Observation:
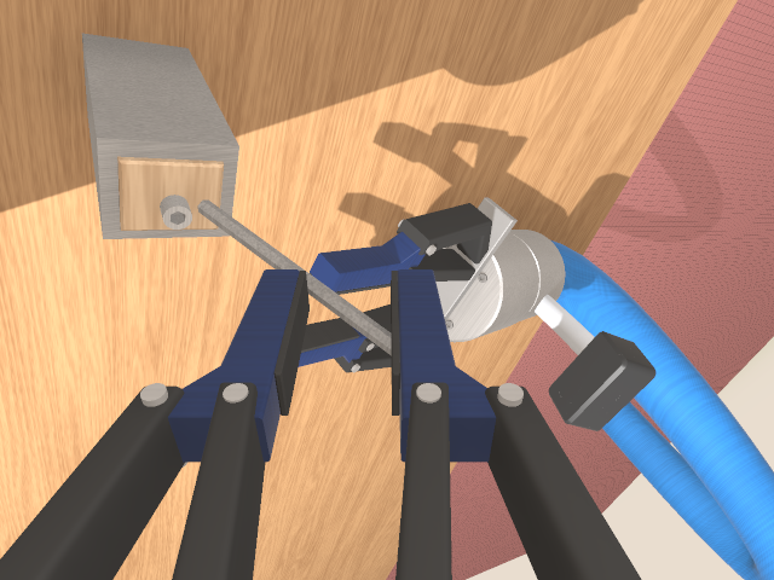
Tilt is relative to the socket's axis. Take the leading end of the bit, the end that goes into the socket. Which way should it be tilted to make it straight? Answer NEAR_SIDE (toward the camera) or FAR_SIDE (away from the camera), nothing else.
FAR_SIDE

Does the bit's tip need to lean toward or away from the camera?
It needs to lean away from the camera.

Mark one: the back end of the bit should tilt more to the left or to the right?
left

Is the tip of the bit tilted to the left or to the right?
The tip is tilted to the left.

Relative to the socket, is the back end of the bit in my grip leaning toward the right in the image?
Yes

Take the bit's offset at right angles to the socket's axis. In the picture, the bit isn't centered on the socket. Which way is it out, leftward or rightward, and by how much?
Rightward, 7.9 mm

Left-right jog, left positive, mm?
7.9 mm

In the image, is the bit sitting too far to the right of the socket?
Yes

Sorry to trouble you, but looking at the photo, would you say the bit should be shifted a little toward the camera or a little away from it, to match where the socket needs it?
away

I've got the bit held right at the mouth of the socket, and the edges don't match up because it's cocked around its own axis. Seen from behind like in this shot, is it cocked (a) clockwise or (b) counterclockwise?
b
